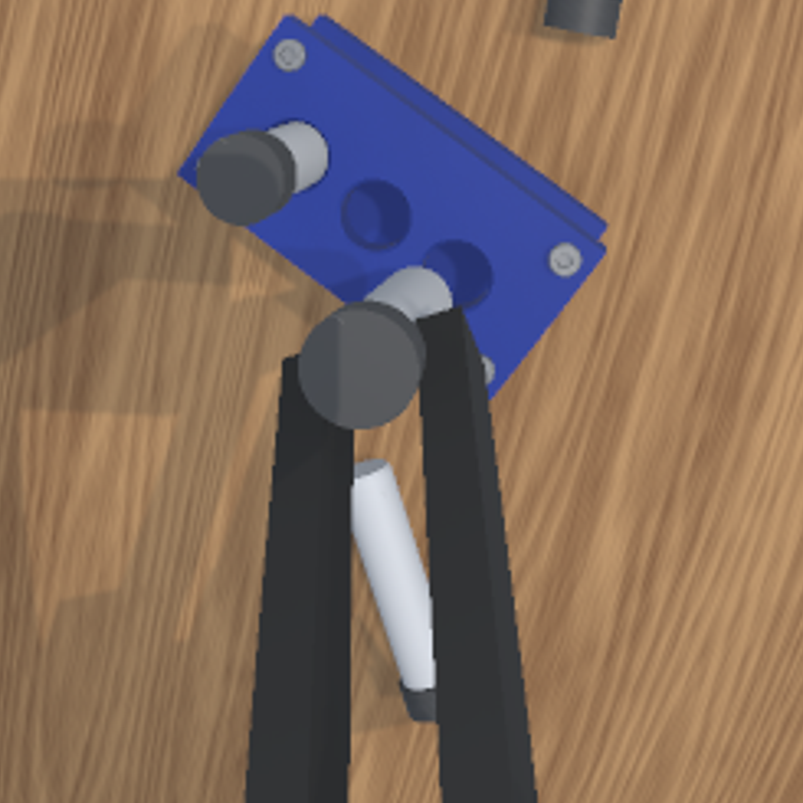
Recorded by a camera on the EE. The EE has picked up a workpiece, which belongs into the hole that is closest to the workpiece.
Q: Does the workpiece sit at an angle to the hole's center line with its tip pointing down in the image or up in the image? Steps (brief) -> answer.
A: Tip at [416, 302]
50 mm back along its center line: [373, 351]
If it were straight, that would be at [357, 385]
The difference has a component of 33.5 px up in the image
At about 7.07 px/mm, that's 33.5 / 7.07 = 4.7 mm
Its rear end leans asin(4.7 / 50) = 5° that way, so its tip points down in the image
=> down

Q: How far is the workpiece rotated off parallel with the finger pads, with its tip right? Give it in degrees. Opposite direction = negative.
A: -1
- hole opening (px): [454, 277]
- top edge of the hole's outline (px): [454, 242]
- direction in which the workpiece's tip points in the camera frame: [0.14, 0.01, 0.99]
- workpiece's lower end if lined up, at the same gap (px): [438, 302]
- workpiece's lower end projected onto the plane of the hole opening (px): [433, 277]
